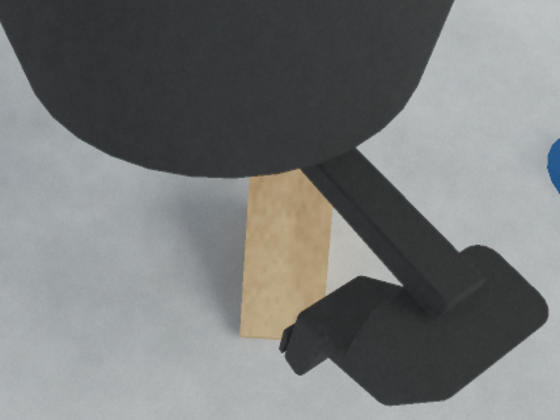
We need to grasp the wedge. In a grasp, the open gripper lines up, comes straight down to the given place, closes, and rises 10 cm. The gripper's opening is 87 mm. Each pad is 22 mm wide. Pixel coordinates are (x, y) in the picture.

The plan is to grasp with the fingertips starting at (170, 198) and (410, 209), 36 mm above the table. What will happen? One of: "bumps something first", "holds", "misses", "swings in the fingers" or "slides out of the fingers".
holds
